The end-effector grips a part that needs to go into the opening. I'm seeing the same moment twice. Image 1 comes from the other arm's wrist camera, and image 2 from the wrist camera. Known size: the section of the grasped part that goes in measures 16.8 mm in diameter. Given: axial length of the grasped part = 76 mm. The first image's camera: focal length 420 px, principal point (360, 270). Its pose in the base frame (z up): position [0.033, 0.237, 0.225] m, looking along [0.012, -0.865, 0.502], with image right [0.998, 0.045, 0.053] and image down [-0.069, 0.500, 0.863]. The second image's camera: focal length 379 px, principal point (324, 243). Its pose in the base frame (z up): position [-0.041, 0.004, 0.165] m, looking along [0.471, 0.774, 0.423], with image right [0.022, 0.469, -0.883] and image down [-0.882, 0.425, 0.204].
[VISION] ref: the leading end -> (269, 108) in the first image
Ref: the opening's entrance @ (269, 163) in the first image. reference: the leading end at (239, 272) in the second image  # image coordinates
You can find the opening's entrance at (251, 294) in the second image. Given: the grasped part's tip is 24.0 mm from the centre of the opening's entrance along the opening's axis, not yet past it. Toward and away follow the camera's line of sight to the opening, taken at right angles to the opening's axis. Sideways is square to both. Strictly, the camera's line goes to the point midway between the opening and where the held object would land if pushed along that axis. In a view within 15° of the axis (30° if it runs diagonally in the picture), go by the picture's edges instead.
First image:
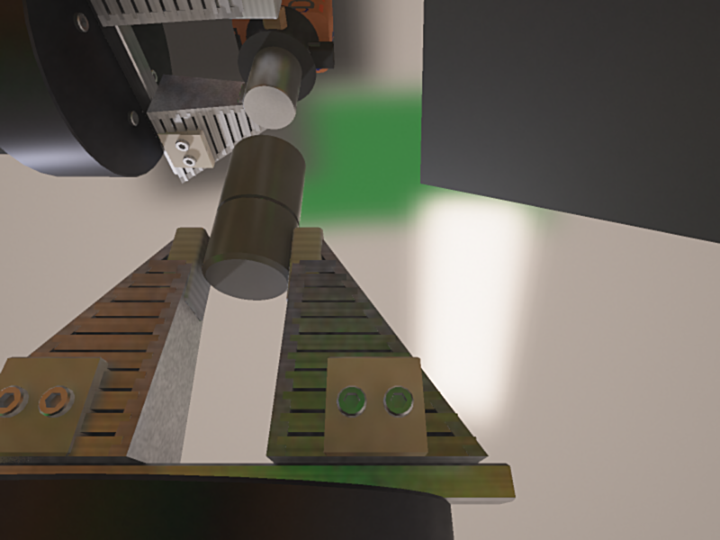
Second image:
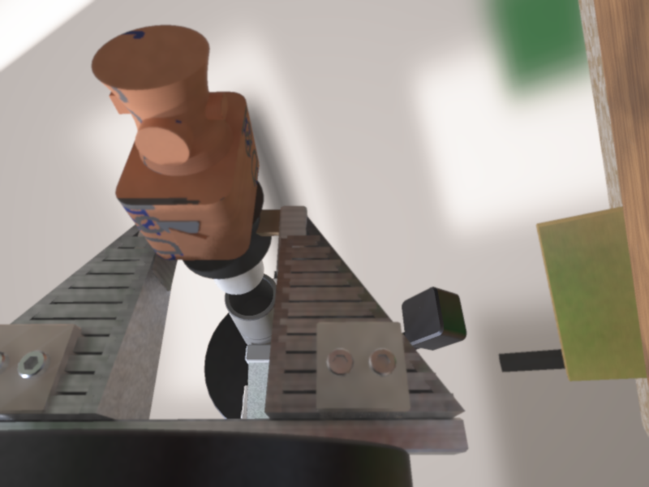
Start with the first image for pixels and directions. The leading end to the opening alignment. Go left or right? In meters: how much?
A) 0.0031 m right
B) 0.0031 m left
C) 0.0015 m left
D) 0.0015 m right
A
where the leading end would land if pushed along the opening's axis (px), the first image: (258, 162)
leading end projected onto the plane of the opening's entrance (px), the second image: (251, 302)
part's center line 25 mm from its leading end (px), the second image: (222, 229)
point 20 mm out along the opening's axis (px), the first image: (277, 118)
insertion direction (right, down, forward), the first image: [-0.02, 0.84, -0.54]
